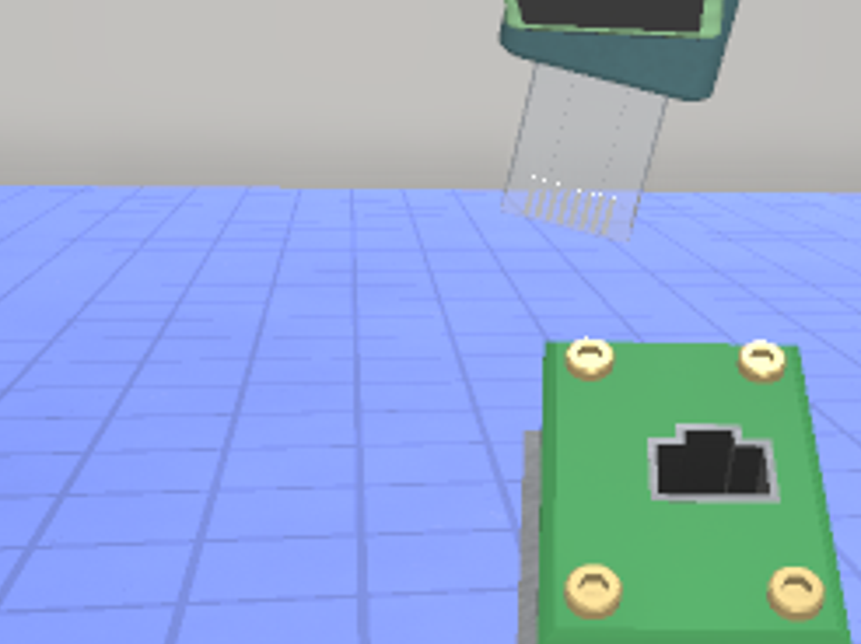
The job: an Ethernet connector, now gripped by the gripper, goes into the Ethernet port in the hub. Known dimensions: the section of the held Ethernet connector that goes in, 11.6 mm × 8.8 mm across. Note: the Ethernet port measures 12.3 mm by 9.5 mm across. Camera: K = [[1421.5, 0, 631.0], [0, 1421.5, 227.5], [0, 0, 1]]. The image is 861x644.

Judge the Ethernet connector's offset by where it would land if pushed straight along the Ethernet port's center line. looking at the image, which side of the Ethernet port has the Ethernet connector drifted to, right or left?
left
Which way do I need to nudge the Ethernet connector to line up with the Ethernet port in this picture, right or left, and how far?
Right, 17 mm
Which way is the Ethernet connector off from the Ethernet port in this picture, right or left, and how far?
Left, 17 mm
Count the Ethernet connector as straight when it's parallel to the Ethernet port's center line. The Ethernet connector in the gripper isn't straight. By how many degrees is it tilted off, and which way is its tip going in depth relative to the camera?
16°, tip toward the camera
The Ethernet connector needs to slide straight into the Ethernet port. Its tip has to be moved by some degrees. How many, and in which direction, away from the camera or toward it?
16 degrees, away from the camera.
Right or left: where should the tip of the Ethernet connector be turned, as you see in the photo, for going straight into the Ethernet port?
right
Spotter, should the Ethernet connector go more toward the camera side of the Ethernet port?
No
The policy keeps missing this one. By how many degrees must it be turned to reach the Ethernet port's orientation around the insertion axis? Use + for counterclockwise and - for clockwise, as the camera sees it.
8°
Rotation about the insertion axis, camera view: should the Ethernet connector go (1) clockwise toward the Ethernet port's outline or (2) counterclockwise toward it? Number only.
2
